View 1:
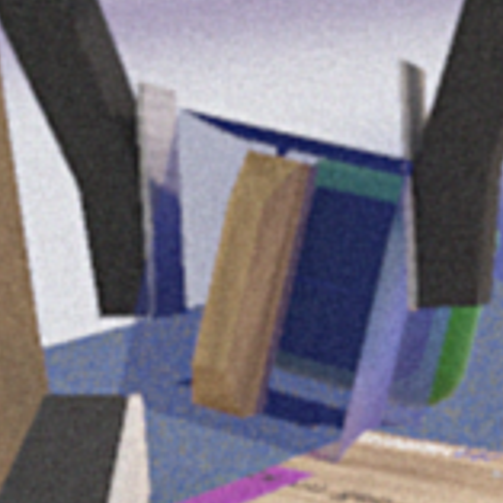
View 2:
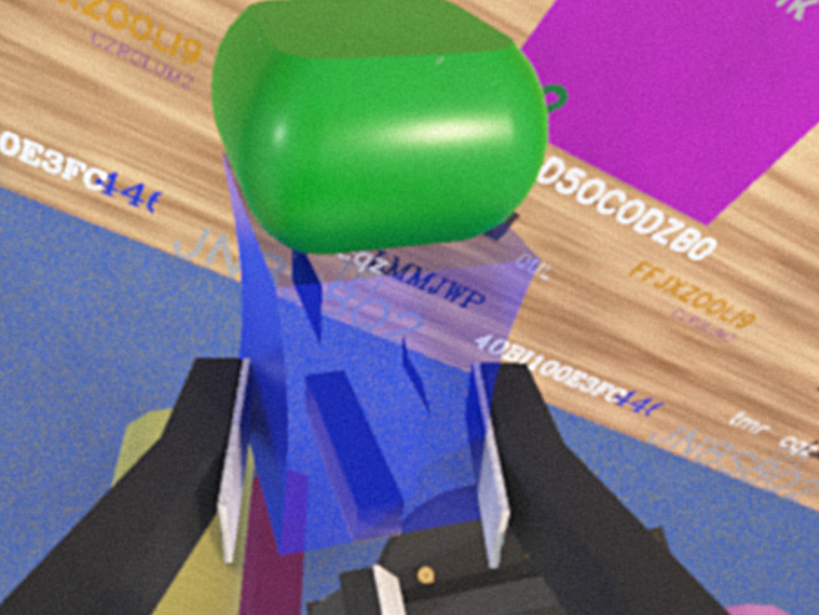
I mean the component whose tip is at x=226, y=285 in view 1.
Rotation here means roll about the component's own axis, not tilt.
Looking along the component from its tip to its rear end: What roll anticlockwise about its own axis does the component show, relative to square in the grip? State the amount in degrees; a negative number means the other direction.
-15.9
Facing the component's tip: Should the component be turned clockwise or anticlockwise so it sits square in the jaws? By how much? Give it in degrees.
15.9° anticlockwise
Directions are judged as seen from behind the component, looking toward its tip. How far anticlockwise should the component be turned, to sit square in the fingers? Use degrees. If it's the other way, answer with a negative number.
-15.9
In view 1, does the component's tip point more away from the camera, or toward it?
Toward
